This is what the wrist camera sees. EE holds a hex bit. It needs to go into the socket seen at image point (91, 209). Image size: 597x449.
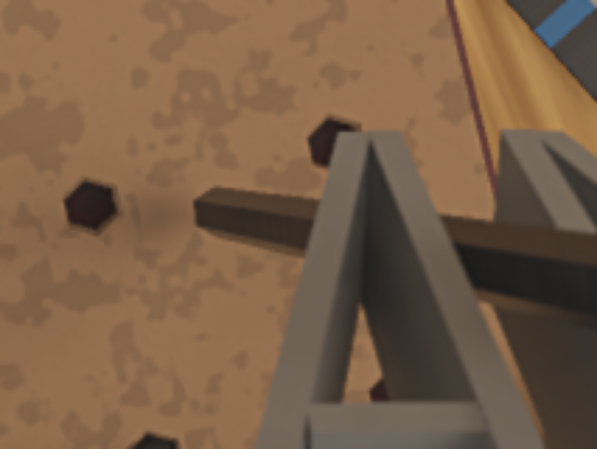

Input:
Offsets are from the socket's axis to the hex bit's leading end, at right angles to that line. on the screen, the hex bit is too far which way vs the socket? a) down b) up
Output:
b
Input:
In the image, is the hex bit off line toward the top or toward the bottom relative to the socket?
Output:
Toward the top
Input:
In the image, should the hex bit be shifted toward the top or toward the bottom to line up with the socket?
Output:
Toward the bottom
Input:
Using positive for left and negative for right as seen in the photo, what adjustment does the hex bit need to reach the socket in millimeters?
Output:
+10 mm
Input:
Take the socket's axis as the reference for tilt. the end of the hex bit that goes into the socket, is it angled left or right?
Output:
left
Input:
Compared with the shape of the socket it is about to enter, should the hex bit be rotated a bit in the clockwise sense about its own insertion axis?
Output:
No
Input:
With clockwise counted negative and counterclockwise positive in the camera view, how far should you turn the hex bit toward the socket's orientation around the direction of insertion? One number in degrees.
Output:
+13°
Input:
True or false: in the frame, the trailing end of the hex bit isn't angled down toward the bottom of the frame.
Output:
True
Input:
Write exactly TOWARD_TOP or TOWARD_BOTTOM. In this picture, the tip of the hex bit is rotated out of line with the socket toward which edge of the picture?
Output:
TOWARD_BOTTOM
